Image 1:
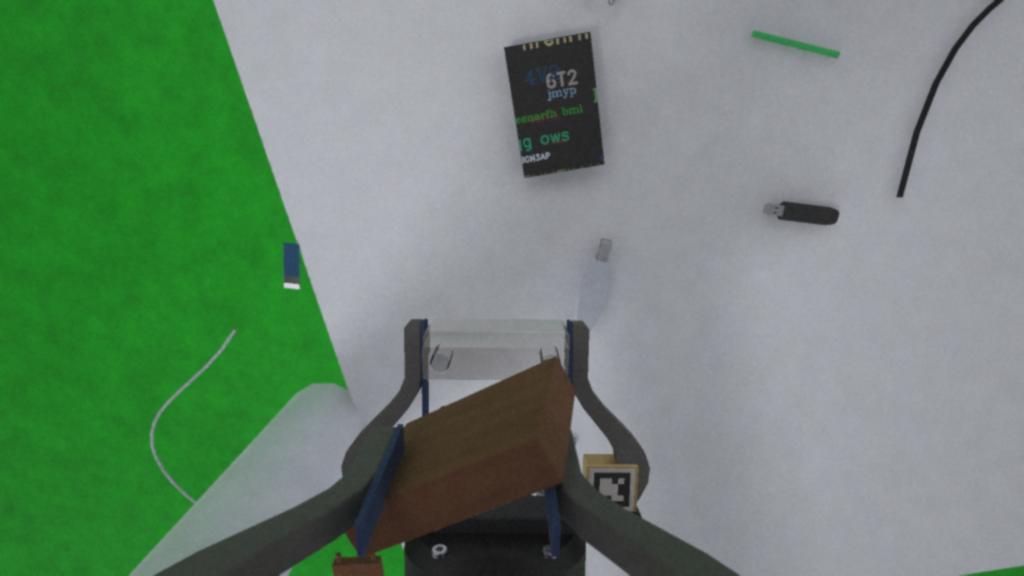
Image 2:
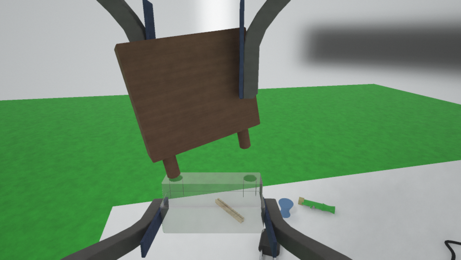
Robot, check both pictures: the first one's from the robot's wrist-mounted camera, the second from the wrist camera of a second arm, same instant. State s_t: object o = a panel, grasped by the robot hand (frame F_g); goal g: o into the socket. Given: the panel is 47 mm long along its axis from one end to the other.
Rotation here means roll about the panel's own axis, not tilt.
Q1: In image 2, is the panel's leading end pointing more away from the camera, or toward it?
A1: Away

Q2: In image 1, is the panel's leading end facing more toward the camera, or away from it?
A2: Away

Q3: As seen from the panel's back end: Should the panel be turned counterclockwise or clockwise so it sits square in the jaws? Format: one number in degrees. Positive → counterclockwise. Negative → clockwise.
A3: -30
